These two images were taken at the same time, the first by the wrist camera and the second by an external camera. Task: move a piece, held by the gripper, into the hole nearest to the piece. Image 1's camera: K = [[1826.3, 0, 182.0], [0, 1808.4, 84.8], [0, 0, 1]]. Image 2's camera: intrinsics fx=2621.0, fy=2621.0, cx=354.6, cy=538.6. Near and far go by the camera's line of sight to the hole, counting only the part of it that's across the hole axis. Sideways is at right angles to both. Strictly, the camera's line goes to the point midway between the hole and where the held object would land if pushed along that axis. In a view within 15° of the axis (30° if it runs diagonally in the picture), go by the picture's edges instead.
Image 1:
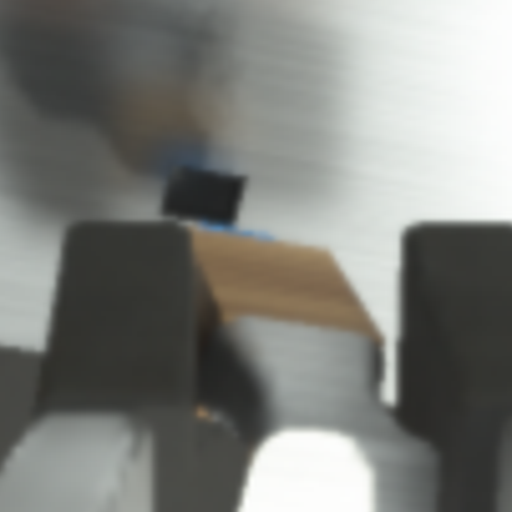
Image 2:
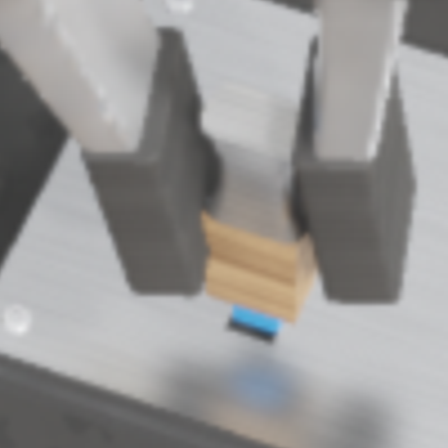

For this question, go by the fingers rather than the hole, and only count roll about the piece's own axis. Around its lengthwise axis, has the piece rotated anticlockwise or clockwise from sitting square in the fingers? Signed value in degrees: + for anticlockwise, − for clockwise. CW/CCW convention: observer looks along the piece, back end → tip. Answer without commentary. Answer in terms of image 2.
-13
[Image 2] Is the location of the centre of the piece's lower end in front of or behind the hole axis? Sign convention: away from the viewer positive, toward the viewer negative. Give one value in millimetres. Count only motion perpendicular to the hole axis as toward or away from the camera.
-3
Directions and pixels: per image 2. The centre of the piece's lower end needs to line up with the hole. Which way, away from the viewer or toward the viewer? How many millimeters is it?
away, 3 mm
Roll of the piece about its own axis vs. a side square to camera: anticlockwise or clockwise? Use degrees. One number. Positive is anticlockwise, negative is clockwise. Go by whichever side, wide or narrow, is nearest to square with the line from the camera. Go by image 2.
-22
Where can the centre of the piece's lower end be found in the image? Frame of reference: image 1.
(230, 251)
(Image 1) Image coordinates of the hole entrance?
(203, 196)
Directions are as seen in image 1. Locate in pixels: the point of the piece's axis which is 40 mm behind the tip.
(333, 463)
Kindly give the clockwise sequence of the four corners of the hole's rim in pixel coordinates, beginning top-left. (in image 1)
(172, 165), (246, 177), (234, 227), (159, 215)
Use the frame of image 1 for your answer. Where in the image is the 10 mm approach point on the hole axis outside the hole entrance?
(221, 234)
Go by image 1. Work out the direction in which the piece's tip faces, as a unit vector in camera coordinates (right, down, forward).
[-0.15, -0.28, 0.95]
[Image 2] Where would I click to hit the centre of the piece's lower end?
(261, 313)
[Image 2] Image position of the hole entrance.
(255, 321)
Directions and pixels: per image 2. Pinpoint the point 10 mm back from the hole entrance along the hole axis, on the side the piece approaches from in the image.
(254, 283)
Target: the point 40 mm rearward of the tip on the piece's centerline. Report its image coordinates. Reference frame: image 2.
(260, 144)
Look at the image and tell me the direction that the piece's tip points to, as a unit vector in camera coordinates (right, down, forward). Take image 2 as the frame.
[-0.03, 0.45, 0.89]
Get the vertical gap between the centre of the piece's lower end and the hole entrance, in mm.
7 mm
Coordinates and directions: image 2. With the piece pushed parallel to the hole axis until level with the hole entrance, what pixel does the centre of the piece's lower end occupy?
(262, 340)
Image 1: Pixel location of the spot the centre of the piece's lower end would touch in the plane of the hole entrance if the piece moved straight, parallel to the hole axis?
(217, 224)
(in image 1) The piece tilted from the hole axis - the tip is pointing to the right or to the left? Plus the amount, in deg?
0 deg
